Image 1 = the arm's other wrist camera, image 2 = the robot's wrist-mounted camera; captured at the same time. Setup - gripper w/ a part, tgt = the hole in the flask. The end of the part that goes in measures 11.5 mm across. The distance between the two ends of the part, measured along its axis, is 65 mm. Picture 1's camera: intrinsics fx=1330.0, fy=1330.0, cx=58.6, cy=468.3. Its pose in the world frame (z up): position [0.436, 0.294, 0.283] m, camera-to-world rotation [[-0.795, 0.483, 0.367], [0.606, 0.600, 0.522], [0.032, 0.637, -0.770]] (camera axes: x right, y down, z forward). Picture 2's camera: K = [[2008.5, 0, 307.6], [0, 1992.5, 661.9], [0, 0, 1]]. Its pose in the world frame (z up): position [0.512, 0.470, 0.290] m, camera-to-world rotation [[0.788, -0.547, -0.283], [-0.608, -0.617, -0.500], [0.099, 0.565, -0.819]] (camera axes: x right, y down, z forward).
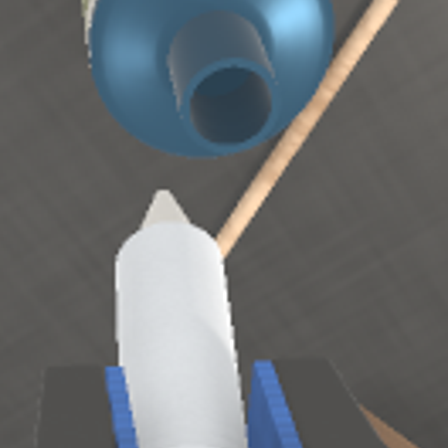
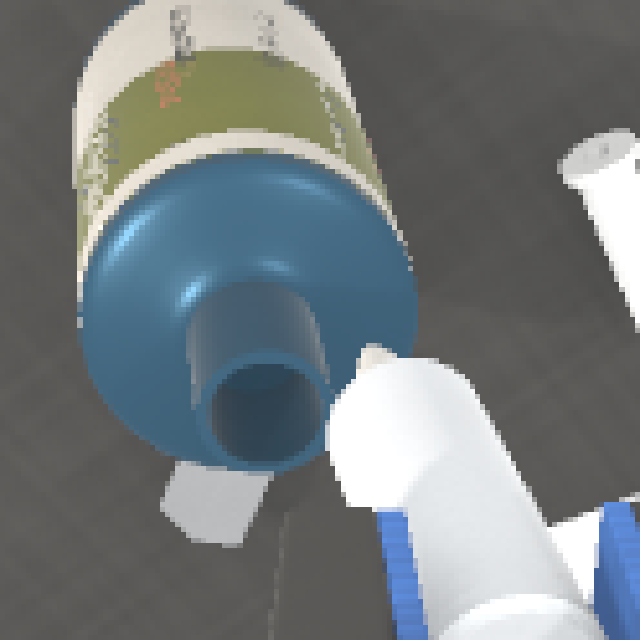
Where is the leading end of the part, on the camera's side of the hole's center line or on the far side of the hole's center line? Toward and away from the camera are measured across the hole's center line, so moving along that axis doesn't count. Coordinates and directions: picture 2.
camera's side

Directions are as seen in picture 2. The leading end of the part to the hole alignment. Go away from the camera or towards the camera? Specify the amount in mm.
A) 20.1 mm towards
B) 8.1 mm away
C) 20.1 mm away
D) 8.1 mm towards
B

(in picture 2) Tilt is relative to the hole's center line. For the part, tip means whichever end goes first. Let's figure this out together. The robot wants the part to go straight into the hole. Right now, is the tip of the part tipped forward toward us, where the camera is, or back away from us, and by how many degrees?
Back away from us, 3 degrees.

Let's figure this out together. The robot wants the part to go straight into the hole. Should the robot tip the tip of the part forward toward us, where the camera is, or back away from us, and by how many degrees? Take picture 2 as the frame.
Forward toward us, 3 degrees.

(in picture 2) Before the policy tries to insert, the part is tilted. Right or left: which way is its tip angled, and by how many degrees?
Left, 3 degrees
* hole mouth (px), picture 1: (230, 106)
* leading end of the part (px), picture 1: (163, 196)
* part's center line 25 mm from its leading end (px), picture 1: (171, 294)
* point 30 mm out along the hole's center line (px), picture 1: (260, 204)
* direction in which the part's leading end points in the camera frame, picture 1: [0.01, -0.68, 0.73]
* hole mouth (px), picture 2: (265, 414)
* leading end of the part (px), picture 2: (371, 355)
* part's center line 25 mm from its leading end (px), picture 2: (418, 459)
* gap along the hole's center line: 8.1 mm
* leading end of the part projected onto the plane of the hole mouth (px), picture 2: (362, 321)
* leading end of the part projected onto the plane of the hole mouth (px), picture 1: (158, 171)

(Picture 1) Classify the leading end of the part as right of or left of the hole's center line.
left
